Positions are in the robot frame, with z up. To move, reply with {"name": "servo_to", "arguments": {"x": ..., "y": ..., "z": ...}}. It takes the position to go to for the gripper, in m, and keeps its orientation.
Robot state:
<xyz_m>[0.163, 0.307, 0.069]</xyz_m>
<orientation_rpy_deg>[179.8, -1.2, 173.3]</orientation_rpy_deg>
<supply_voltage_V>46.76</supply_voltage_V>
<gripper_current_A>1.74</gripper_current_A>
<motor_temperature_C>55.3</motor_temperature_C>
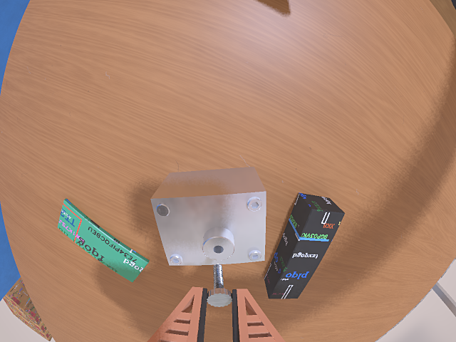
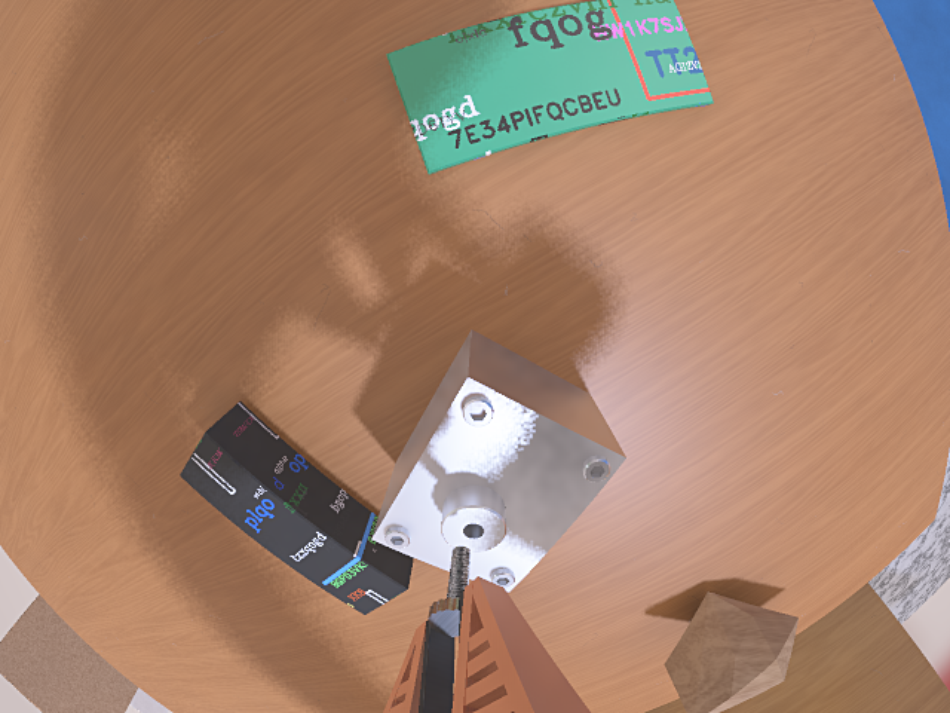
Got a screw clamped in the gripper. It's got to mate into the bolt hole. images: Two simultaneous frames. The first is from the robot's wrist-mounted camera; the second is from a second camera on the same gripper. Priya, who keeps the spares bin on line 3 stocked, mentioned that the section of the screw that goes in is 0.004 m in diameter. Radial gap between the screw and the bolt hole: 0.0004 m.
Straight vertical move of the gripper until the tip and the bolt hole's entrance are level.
{"name": "servo_to", "arguments": {"x": 0.163, "y": 0.307, "z": 0.060}}

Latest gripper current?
1.74 A
